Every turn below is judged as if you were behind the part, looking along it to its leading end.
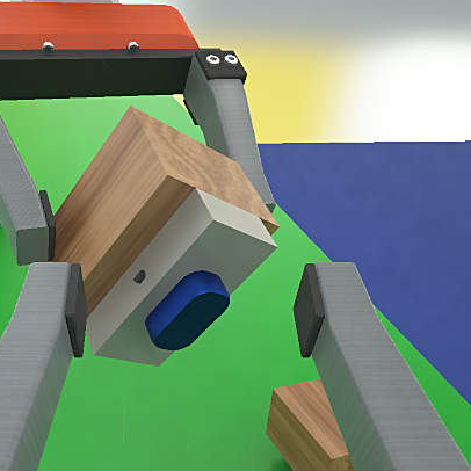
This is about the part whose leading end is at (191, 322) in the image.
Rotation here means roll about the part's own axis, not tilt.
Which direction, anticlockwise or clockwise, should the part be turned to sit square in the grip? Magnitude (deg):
clockwise, 29.7°
